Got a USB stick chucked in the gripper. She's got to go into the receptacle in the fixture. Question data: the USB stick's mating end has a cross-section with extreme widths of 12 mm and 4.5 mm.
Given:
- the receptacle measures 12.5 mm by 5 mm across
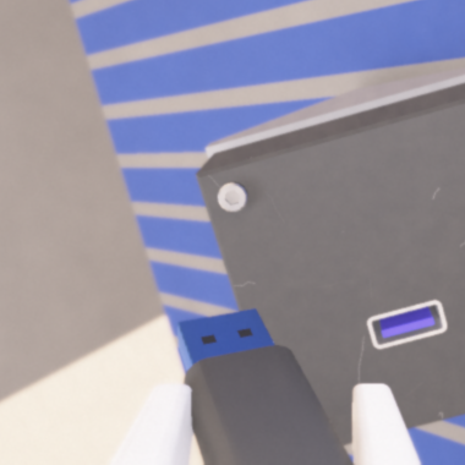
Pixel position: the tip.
(217, 326)
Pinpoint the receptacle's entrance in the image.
(407, 324)
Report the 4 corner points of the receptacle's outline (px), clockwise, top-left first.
(370, 320), (437, 303), (443, 328), (377, 345)
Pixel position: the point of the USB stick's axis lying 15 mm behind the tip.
(245, 391)
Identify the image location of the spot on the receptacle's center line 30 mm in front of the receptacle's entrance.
(431, 405)
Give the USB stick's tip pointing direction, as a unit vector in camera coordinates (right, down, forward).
[-0.36, -0.39, 0.85]
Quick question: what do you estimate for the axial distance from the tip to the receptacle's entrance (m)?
0.0233 m
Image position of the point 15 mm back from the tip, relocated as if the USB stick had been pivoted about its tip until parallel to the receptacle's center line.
(201, 371)
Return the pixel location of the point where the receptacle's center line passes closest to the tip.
(424, 383)
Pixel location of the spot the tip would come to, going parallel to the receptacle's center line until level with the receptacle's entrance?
(235, 276)
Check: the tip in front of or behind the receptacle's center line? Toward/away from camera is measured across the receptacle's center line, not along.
in front
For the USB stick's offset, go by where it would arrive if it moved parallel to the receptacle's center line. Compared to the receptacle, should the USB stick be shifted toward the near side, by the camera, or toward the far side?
Toward the far side, 9.2 mm.
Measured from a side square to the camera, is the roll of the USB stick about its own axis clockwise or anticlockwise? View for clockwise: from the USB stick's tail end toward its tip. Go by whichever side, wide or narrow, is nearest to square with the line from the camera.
clockwise
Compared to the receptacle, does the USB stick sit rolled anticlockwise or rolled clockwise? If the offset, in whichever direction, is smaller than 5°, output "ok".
clockwise
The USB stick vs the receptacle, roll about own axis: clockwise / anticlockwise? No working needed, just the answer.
clockwise
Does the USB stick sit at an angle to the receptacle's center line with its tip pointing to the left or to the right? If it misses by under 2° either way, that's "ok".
left
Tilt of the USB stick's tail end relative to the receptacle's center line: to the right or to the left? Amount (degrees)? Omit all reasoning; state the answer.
right, 21°
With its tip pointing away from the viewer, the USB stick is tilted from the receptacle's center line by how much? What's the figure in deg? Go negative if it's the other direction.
-14
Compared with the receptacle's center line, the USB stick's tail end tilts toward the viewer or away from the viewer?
away
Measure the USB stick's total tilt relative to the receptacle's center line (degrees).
25°
